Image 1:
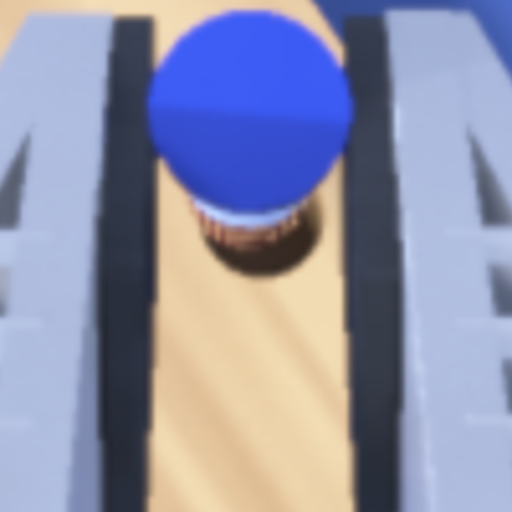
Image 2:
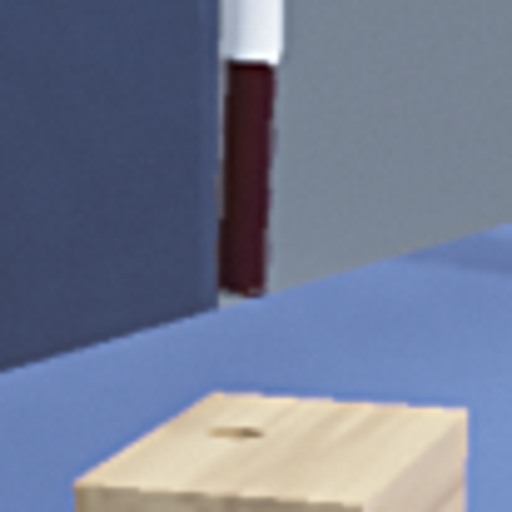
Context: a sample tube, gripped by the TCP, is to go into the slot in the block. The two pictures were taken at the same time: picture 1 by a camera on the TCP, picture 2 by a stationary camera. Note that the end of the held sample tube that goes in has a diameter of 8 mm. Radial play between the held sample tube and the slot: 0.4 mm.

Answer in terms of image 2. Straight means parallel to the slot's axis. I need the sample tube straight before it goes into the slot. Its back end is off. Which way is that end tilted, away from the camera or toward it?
Away from the camera.
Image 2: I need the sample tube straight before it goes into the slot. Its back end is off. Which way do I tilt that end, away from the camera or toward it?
Toward the camera.
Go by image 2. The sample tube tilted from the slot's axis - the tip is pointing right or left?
left
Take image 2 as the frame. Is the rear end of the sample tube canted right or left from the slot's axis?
right
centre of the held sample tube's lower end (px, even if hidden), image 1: (247, 187)
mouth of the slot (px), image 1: (262, 216)
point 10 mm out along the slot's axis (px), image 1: (262, 201)
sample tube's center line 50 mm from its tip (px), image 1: (249, 133)
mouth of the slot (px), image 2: (234, 433)
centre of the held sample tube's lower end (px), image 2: (240, 294)
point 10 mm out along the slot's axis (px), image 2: (234, 364)
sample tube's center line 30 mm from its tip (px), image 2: (249, 78)
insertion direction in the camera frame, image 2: [-0.03, 0.93, 0.37]
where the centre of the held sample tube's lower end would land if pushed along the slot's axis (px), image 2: (240, 433)
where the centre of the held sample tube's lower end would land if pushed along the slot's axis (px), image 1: (248, 219)
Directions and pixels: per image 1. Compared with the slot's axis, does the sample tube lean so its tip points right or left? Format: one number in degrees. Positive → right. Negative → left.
-0.1
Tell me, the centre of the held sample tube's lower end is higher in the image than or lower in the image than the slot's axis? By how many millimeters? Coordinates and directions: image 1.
0 mm
